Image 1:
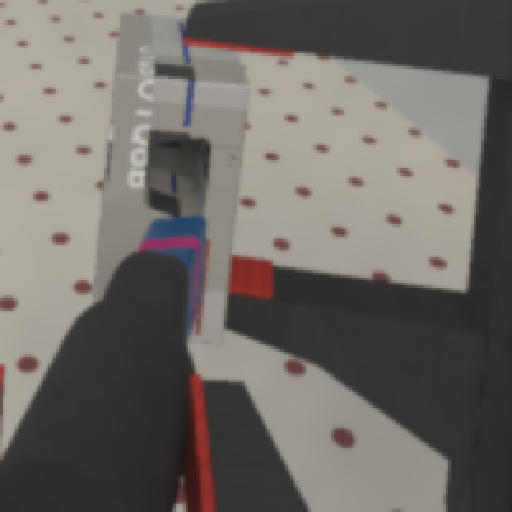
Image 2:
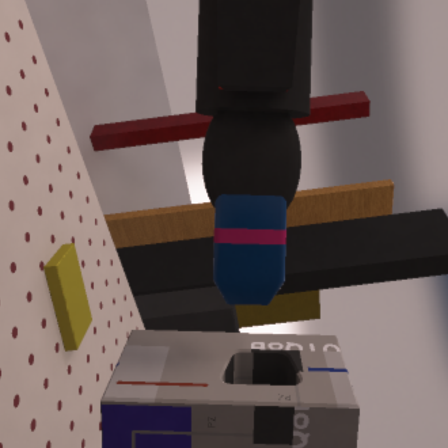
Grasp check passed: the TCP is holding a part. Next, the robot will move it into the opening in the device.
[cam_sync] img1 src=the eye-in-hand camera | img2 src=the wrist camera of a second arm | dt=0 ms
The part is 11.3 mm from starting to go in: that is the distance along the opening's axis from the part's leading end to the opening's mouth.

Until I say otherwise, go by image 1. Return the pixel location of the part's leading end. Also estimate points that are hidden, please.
(181, 239)
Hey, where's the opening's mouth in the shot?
(177, 180)
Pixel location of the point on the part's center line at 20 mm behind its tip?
(146, 333)
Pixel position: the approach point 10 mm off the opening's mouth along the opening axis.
(181, 215)
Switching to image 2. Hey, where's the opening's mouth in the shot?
(260, 366)
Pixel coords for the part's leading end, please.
(247, 301)
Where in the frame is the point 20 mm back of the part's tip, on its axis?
(251, 172)
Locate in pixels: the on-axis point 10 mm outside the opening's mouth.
(262, 308)
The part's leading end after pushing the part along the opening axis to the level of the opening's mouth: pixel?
(245, 366)
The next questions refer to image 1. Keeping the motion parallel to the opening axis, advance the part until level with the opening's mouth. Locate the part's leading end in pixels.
(177, 197)
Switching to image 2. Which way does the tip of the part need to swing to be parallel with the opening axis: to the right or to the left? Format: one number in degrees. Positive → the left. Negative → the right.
0.4
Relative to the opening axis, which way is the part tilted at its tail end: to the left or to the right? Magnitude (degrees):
0.4° left
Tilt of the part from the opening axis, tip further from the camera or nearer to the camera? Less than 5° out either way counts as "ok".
nearer
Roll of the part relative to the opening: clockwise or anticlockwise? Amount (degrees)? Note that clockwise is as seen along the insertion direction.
1.9° anticlockwise
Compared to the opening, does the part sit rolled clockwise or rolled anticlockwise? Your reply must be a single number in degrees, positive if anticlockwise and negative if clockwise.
1.9
